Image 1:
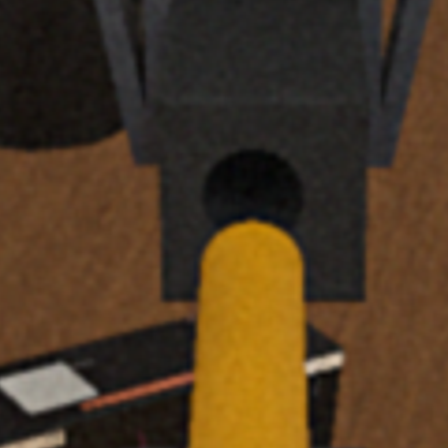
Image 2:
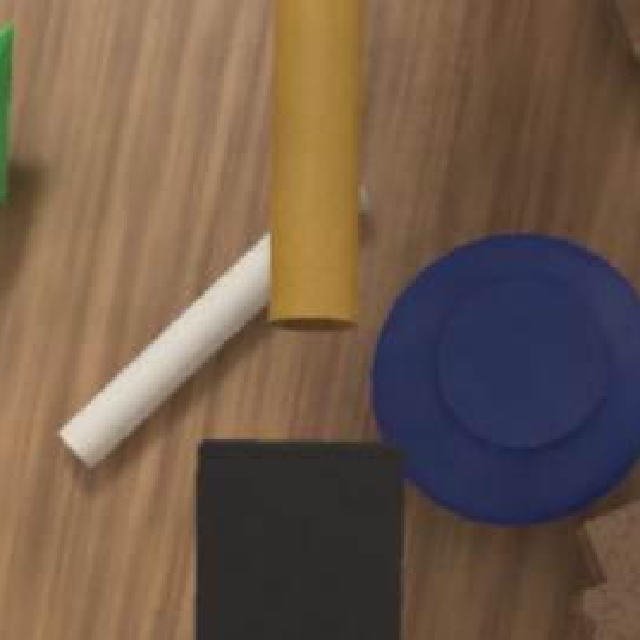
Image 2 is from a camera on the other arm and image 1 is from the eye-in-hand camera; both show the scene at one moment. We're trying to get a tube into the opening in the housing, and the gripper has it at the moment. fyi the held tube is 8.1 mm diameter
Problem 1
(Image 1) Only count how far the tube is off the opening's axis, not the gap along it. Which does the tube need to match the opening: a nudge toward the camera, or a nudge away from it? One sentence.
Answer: It needs a nudge toward the camera.

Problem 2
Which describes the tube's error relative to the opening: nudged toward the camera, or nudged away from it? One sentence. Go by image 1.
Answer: It's nudged away from the camera.

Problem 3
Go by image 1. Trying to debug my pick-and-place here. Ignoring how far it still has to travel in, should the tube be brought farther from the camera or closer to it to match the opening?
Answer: Closer
